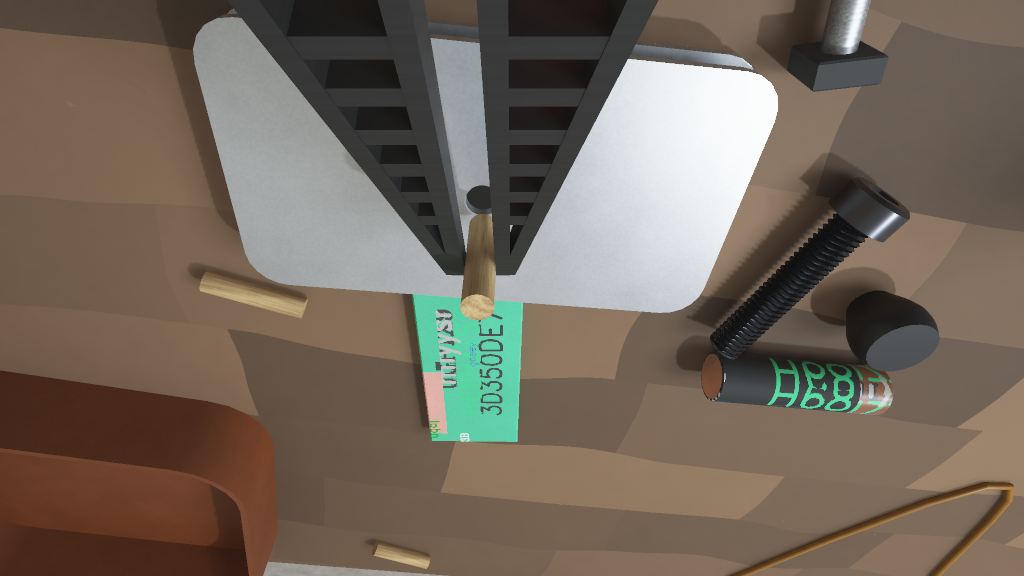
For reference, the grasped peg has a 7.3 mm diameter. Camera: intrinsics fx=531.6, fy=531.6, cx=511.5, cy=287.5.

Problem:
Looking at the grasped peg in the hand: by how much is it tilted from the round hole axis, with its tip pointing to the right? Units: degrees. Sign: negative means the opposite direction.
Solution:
0
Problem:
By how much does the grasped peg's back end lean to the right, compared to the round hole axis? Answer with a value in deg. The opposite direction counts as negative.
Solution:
0
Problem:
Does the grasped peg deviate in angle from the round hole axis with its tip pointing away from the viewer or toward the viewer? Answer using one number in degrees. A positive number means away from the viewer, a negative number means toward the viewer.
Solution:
0
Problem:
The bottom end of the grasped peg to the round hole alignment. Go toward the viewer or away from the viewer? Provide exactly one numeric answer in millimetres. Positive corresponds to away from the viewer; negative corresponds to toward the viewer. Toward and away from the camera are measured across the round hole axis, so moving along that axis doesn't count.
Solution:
-3
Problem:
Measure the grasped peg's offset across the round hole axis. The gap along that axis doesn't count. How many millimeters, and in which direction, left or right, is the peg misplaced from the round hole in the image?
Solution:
1 mm, right
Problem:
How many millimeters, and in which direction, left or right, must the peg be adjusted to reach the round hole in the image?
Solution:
1 mm, left
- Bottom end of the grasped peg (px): [483, 226]
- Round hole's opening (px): [482, 201]
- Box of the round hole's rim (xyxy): [465, 186, 499, 215]
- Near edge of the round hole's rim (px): [483, 186]
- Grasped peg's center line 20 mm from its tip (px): [479, 272]
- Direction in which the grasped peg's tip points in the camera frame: [0.00, -0.63, 0.77]
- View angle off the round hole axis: 30°
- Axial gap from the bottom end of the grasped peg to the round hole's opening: 7 mm
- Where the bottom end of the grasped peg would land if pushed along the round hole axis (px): [484, 212]
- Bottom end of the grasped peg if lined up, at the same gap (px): [481, 214]
